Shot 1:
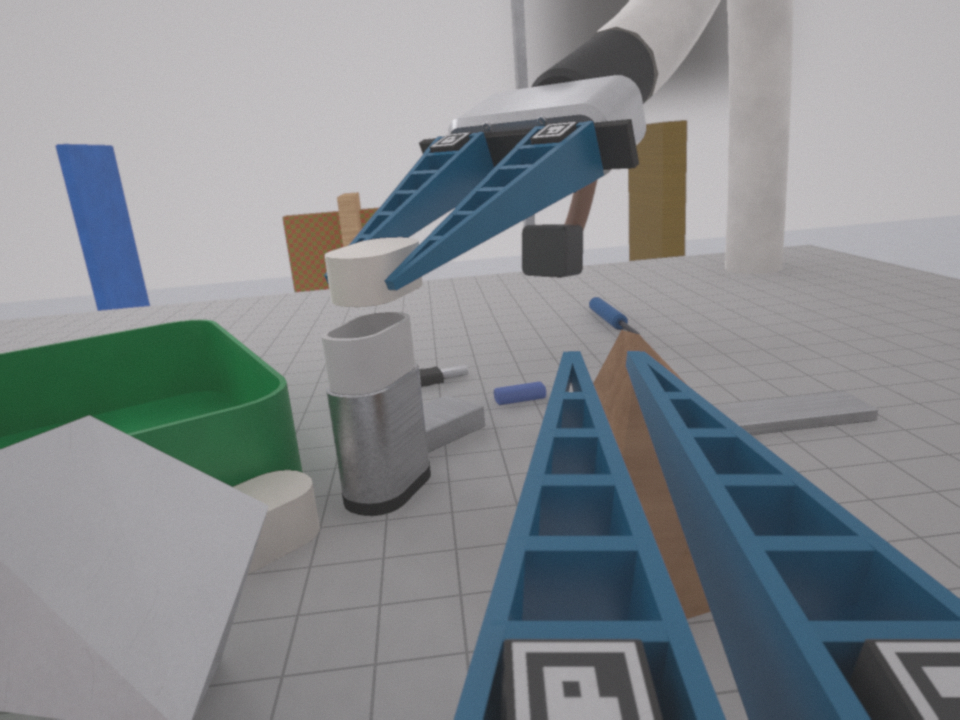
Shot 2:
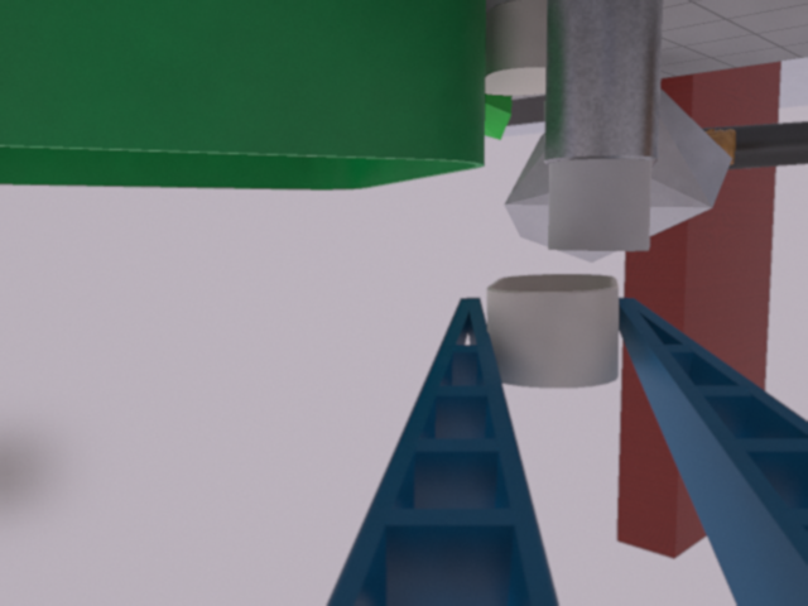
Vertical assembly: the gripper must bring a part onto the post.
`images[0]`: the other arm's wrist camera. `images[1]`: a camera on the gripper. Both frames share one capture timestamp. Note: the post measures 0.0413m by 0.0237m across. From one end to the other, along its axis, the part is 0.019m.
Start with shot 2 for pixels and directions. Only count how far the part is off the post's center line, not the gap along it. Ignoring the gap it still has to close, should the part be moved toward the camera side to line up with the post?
No
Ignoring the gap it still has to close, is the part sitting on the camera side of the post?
Yes
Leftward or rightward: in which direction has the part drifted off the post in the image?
Leftward
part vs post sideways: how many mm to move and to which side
10.3 mm, right
